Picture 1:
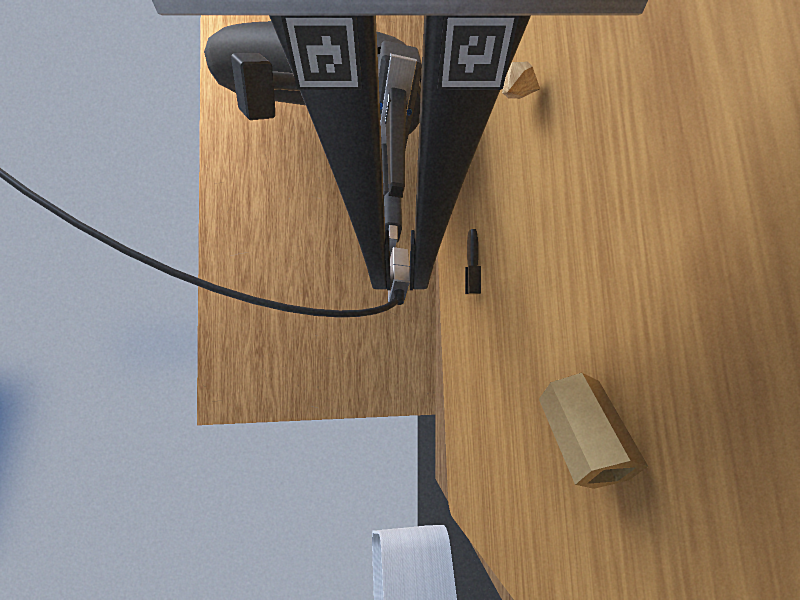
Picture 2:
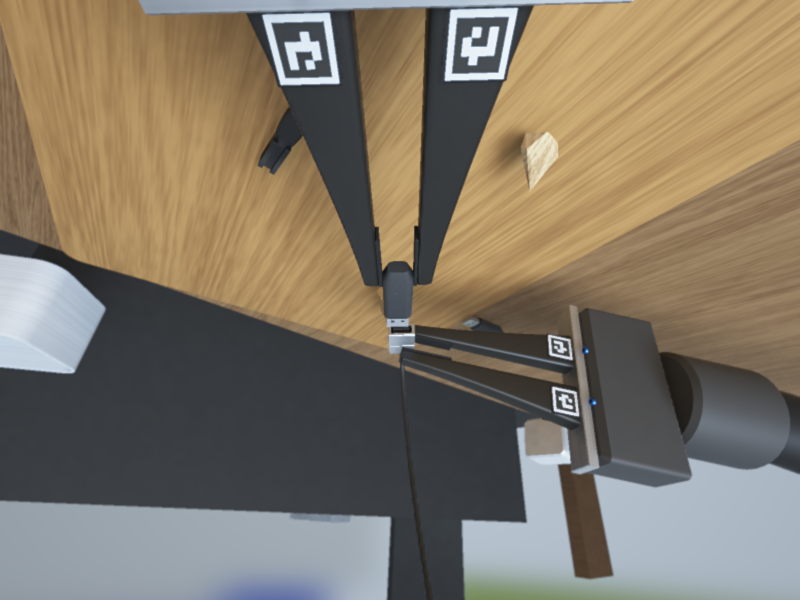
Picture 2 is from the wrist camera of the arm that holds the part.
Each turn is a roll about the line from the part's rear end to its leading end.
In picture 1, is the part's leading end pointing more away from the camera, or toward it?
Toward
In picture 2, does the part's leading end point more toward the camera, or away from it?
Away
